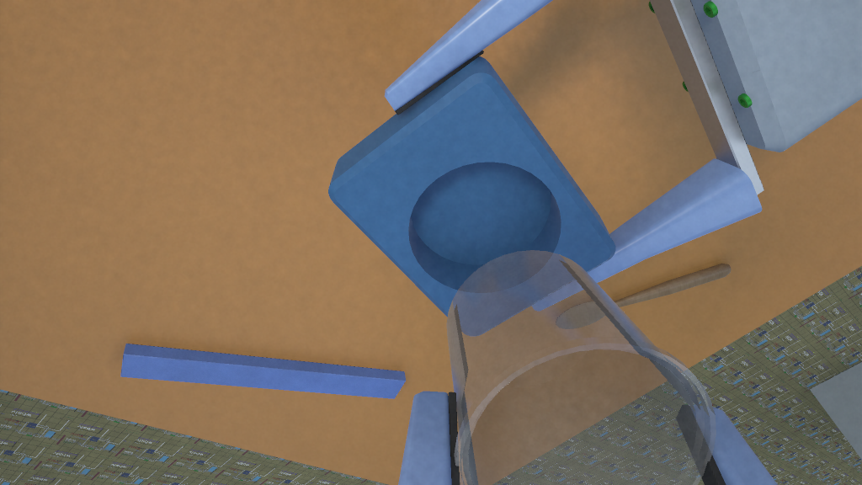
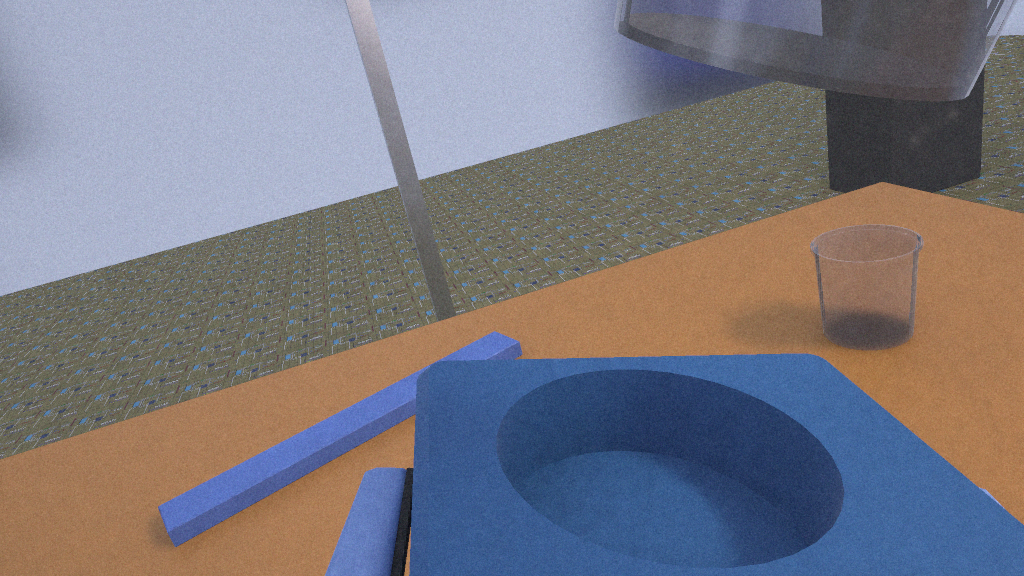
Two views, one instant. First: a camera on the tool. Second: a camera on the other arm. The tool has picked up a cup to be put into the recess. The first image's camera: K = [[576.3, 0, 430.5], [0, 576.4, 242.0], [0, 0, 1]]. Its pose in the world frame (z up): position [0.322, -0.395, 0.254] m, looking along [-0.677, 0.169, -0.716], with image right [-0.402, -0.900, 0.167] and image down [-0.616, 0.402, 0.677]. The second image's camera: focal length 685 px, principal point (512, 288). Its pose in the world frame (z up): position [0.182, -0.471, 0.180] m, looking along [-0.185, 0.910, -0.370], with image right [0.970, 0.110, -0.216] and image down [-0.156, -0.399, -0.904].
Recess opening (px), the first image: (484, 232)
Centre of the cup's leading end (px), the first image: (524, 322)
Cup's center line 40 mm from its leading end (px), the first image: (575, 432)
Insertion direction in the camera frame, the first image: [-0.01, -0.53, 0.85]
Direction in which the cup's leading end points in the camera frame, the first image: [-0.09, -0.38, 0.92]
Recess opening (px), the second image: (662, 446)
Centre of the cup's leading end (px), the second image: (780, 53)
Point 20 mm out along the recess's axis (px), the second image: (677, 330)
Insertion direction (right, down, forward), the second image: [-0.03, 0.94, 0.35]
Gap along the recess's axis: 59.3 mm
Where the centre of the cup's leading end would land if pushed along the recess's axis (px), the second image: (712, 479)
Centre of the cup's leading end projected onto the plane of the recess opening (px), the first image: (498, 208)

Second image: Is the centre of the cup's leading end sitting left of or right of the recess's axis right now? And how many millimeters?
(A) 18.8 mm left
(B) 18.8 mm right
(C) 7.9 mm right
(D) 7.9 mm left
C

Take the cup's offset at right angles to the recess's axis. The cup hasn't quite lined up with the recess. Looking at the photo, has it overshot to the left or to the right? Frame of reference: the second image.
It has overshot to the right.

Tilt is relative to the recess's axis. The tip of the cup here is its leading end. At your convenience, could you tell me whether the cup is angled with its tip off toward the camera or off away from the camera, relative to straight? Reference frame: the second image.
Away

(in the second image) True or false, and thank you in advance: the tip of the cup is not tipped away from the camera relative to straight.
False

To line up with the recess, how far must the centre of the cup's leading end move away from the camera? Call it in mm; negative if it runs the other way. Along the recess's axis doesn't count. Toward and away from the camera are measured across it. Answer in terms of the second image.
+6.3

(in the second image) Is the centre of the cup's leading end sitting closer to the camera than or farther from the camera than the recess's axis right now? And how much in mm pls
Closer, 6.3 mm

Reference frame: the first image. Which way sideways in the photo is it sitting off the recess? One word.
right
